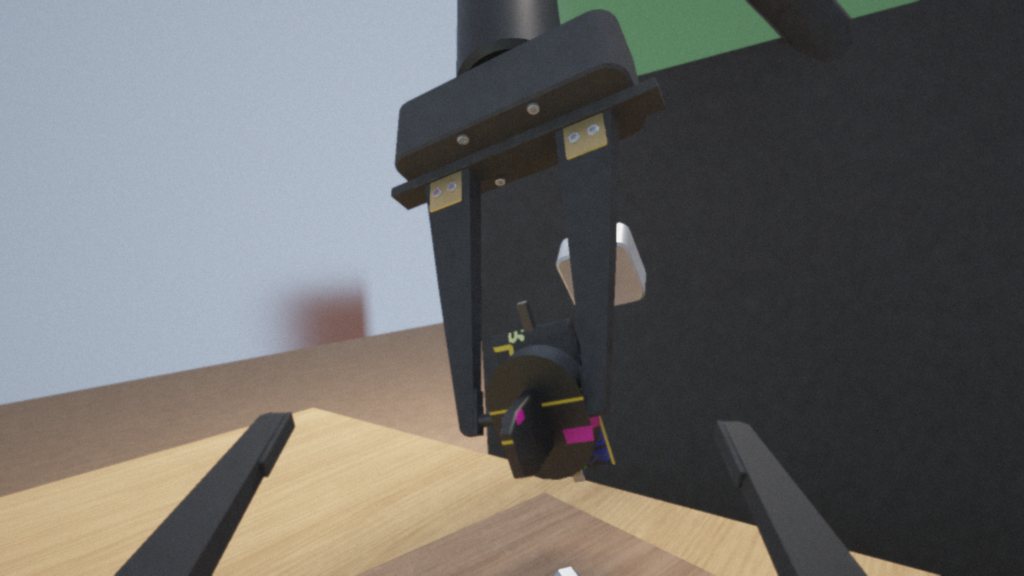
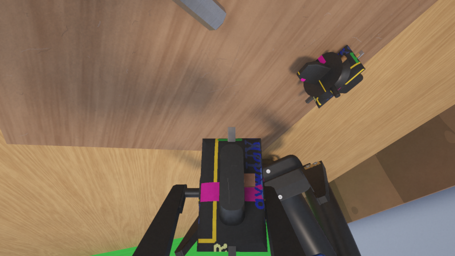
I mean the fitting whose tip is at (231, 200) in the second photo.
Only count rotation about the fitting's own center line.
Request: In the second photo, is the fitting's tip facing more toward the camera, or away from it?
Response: Away
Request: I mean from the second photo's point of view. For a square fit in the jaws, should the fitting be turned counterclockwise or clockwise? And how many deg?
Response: Clockwise, 1°
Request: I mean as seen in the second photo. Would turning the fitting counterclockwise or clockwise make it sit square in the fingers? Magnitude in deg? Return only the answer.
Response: Clockwise, 1°
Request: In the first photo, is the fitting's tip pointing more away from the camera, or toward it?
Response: Toward
